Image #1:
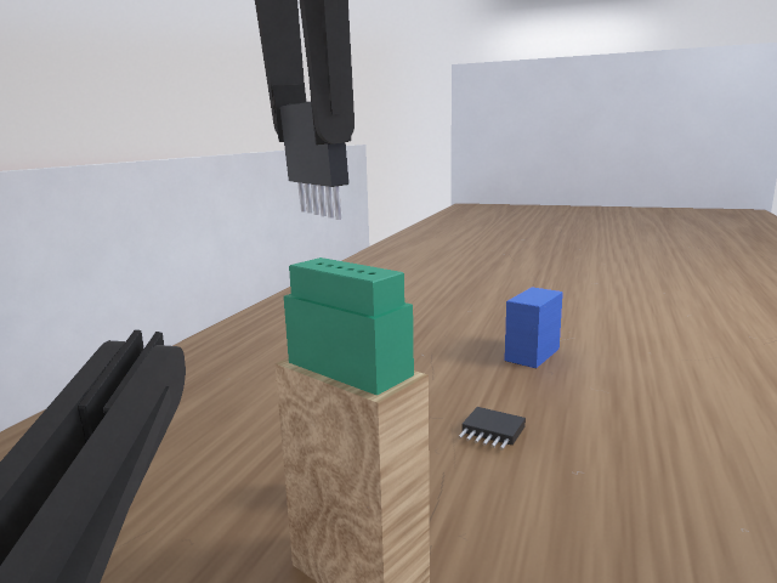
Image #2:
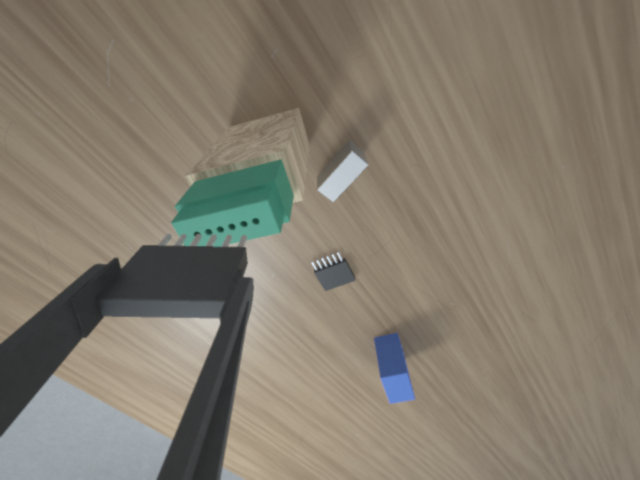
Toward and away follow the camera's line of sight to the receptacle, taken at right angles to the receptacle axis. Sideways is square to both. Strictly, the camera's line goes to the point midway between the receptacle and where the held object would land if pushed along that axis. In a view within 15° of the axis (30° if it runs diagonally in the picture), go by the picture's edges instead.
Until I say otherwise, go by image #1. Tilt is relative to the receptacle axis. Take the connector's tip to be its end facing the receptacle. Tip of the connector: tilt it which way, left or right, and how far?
2° to the left
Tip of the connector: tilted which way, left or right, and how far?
2° to the right
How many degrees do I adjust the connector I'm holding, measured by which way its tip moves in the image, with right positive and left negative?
-2°
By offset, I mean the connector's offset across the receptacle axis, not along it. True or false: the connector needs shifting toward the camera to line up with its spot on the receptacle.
False
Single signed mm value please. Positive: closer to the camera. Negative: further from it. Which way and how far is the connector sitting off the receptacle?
4
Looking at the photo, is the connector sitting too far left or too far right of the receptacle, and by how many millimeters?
Too far left, 7 mm
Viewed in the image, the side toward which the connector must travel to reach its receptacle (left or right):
Right
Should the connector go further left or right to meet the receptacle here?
right
